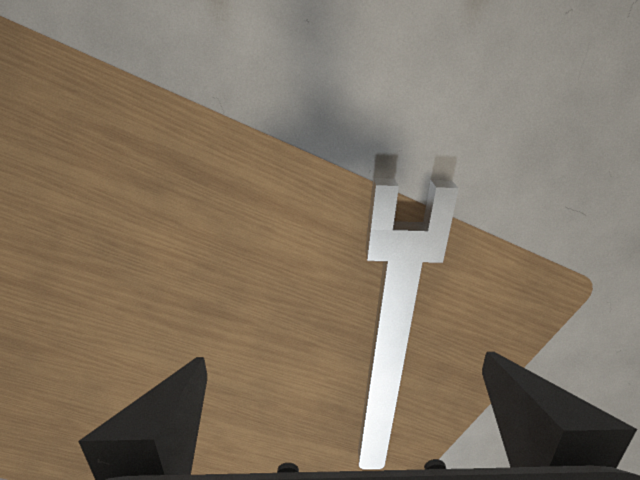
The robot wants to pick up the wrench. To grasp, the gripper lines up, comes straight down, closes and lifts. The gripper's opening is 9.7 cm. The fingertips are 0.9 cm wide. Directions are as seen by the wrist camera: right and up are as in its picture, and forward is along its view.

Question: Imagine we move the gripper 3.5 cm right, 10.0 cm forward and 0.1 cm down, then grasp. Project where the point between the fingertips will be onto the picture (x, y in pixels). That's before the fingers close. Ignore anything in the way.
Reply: (393, 315)

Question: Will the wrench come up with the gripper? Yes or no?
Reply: Yes

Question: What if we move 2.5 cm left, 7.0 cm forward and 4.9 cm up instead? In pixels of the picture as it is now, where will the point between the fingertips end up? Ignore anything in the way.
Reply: (289, 228)

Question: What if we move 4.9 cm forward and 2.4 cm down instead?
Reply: (338, 384)
